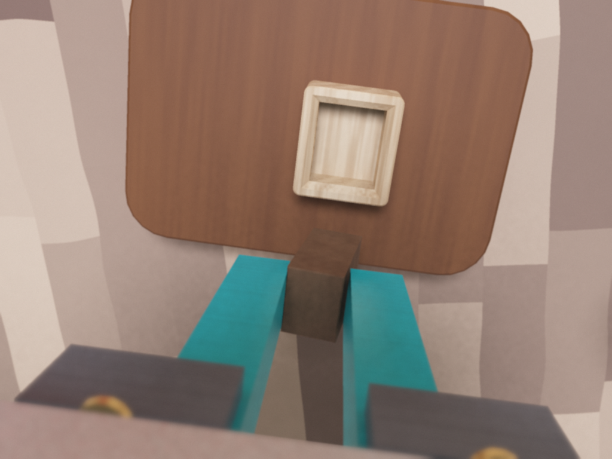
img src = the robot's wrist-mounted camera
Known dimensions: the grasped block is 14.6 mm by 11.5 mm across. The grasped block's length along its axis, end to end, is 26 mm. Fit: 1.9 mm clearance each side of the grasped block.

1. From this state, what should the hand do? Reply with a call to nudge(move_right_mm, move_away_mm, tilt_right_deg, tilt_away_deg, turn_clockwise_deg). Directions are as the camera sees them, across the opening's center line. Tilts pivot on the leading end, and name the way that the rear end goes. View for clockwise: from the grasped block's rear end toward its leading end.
nudge(1.6, -26.7, 9, 1, 1)
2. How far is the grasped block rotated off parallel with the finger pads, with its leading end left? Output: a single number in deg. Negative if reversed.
-9
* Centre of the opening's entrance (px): [347, 148]
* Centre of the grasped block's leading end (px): [334, 260]
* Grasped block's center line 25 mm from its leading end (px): [312, 303]
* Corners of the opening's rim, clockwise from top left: [318, 102], [387, 111], [374, 191], [308, 182]
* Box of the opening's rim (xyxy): [308, 102, 387, 191]
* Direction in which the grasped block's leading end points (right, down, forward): [0.22, -0.30, 0.93]
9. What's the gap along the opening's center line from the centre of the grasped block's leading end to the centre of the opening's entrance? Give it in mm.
Hard to tell when looking along the axis: about 0 to 7 mm. A side view would settle it.
